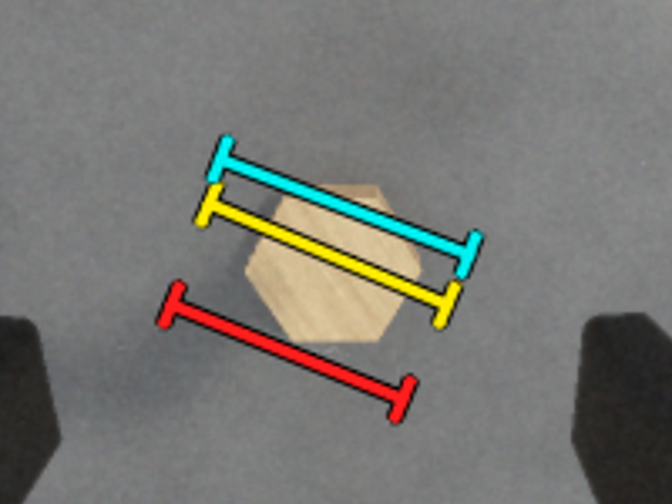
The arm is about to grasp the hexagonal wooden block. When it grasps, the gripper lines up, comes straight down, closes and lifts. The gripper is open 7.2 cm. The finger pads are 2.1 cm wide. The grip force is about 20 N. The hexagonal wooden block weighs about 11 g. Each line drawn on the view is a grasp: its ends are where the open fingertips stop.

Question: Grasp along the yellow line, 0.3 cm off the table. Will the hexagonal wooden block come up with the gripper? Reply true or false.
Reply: true
